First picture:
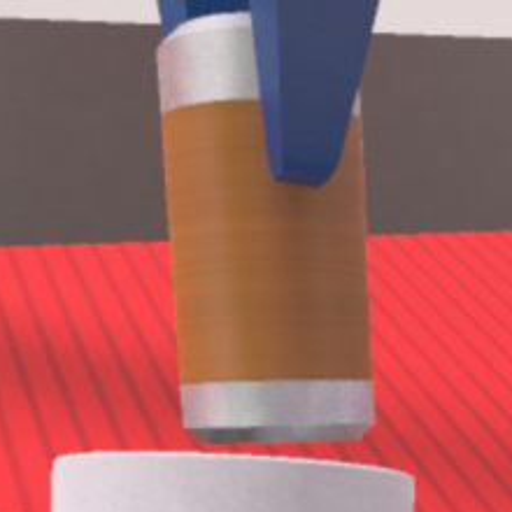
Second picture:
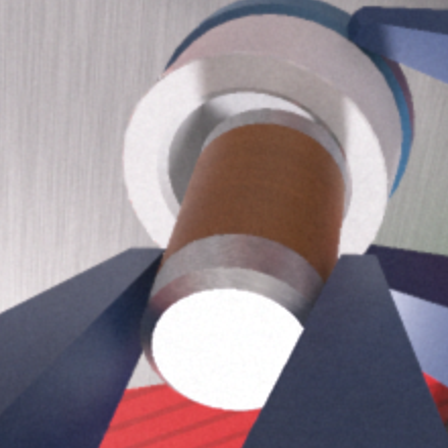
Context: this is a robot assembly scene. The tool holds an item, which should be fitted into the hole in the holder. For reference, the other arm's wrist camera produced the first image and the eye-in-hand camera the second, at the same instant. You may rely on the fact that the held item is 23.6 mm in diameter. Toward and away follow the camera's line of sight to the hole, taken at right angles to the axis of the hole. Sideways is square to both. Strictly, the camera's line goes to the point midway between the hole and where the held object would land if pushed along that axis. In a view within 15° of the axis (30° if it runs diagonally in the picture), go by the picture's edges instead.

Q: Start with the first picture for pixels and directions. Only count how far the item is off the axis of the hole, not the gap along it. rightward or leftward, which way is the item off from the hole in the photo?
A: rightward

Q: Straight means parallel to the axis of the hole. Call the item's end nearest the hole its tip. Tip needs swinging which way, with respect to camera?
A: Toward the camera.

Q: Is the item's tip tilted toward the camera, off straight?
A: No.

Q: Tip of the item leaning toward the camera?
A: No

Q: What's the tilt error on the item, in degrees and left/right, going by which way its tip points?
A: 5° right

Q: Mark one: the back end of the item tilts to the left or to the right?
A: left

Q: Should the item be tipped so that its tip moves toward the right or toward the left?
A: Its tip should move toward the left.

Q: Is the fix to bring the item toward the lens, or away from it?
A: Away from the lens, 3.2 mm.

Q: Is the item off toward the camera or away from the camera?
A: toward the camera
